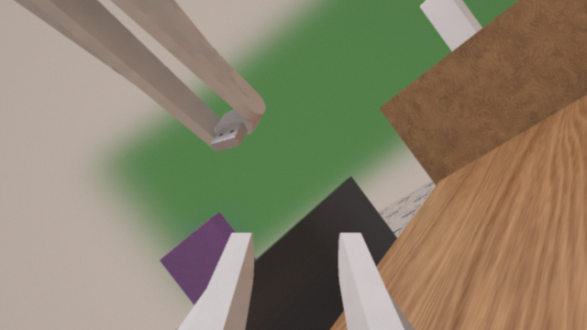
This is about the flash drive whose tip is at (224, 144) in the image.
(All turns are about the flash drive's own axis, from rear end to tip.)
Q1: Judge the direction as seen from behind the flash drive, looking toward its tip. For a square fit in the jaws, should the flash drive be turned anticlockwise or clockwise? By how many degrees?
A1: clockwise, 23°
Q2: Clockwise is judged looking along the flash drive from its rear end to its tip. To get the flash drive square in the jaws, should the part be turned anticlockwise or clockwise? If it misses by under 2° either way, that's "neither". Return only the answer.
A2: clockwise
